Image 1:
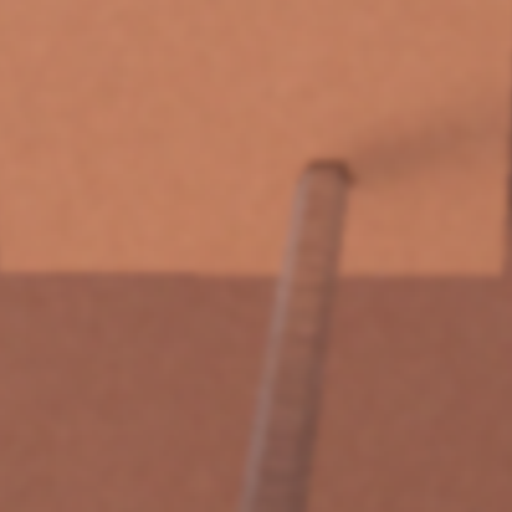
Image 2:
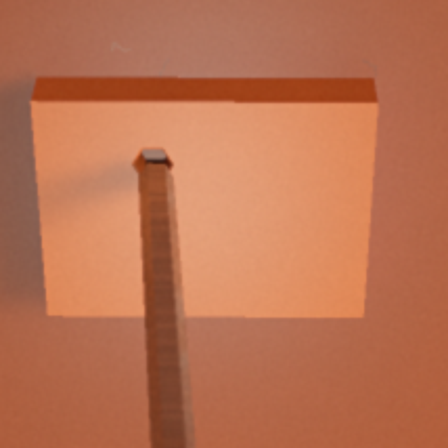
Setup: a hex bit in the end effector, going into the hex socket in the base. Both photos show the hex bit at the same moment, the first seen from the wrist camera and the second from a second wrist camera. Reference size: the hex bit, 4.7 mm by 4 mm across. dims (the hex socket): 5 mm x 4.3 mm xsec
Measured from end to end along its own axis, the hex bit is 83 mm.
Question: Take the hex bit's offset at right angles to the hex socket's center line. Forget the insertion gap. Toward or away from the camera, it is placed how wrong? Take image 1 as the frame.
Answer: Too much toward the camera
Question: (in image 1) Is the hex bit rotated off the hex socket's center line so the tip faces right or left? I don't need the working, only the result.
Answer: Right
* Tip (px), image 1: (322, 188)
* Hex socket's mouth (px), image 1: (328, 184)
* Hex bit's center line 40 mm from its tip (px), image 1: (281, 455)
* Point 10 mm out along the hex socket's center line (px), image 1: (328, 243)
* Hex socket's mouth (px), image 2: (152, 164)
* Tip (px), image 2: (155, 176)
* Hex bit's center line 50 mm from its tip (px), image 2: (171, 414)
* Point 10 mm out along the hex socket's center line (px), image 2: (149, 202)
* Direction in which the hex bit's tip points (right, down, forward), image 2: [-0.07, -0.61, 0.79]
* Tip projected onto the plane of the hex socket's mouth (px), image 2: (156, 168)
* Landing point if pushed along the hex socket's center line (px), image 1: (322, 177)
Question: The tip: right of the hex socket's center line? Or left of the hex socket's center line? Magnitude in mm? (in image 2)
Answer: Right, 1 mm
